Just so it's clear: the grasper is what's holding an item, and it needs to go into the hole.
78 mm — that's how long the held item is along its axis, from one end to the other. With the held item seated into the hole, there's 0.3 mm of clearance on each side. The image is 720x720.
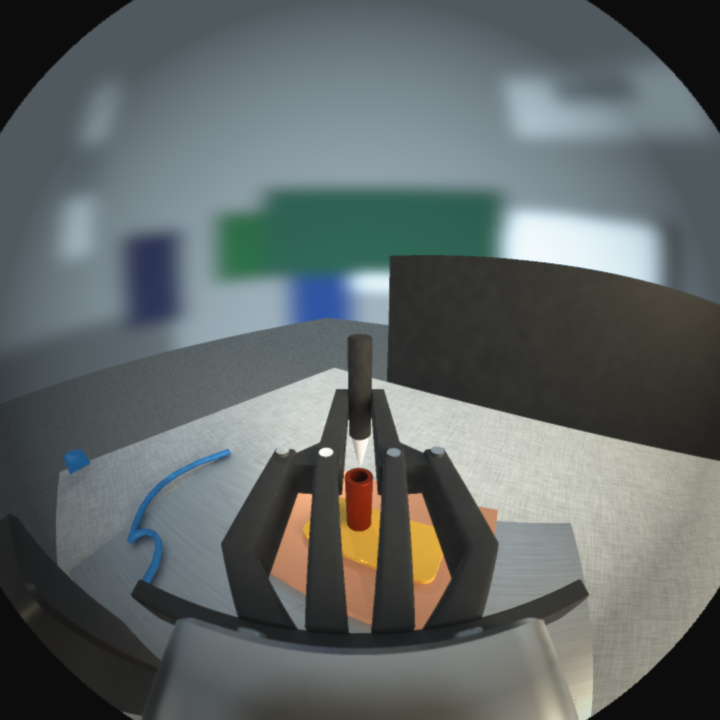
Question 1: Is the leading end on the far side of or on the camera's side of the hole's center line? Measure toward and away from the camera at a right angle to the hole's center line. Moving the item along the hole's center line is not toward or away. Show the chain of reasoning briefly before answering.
Leading end at (360, 463), hole at (358, 476)
Gap along the axis ≈ 8.9 mm
Pushed straight in, it lands at (360, 473)
Its miss has a component of 2.4 px away from the camera
Scale that way ≈ 1.04 px/mm
Offset = 2.4 / 1.04 = 2.3 mm
Answer: far side
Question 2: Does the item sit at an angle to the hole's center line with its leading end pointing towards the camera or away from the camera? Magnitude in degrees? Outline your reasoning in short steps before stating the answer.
Leading end at (360, 463)
50 mm back along its center line: (359, 389)
If it were straight, that would be at (360, 389)
The difference has a component of 0.1 px towards the camera
At about 0.76 px/mm, that's 0.1 / 0.76 = 0.1 mm
Its tail end leans asin(0.1 / 50) = 0° that way
Answer: 0°
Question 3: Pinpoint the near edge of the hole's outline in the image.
(358, 482)
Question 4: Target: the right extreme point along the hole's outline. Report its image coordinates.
(368, 476)
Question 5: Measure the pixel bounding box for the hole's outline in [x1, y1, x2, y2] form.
[349, 470, 368, 482]
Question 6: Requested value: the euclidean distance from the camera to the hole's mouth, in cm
17.0 cm
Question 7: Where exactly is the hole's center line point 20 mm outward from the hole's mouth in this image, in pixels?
(358, 451)
